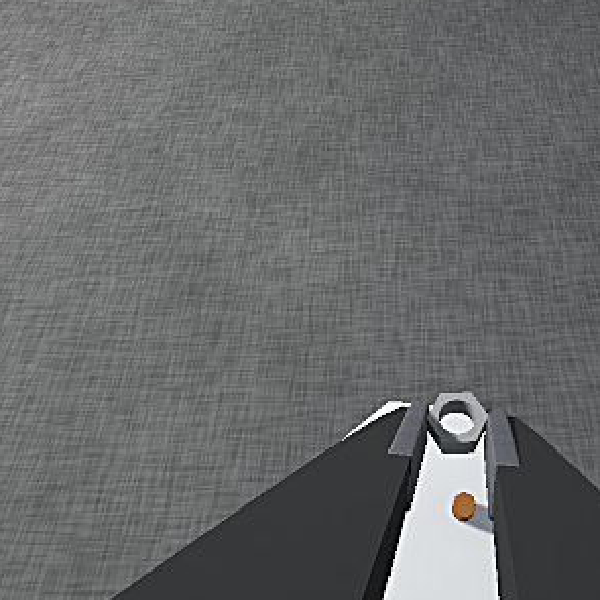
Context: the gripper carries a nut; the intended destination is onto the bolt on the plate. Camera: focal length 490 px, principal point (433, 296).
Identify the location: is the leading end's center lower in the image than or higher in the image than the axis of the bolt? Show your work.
Leading end at (456, 428), bolt at (463, 504)
Gap along the axis ≈ 54.2 mm
Pushed straight on, it lands at (453, 467)
Its miss has a component of 37.4 px up in the image
Scale that way ≈ 3.14 px/mm
Offset = 37.4 / 3.14 = 11.9 mm
So: higher
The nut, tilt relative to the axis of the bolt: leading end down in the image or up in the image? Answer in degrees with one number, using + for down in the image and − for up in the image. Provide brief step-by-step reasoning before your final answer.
Leading end at (456, 428)
10 mm back along its center line: (458, 410)
If it were straight, that would be at (457, 418)
The difference has a component of 8.2 px up in the image
At about 4.29 px/mm, that's 8.2 / 4.29 = 1.9 mm
Its top leans asin(1.9 / 10) = 11° that way, so its leading end points down in the image
So: 11
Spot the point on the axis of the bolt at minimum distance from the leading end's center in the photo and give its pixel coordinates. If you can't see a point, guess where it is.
(470, 479)
